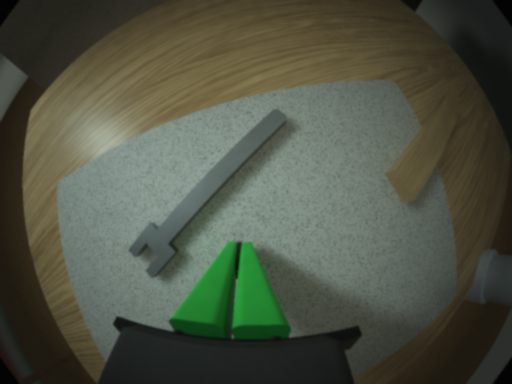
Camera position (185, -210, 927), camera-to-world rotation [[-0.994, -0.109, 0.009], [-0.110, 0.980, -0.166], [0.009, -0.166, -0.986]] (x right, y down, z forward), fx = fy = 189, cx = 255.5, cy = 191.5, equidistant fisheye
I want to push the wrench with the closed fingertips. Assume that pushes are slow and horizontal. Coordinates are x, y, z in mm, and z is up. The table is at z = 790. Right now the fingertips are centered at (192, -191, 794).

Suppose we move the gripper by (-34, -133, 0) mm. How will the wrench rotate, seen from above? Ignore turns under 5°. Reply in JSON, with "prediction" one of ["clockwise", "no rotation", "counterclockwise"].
{"prediction": "no rotation"}
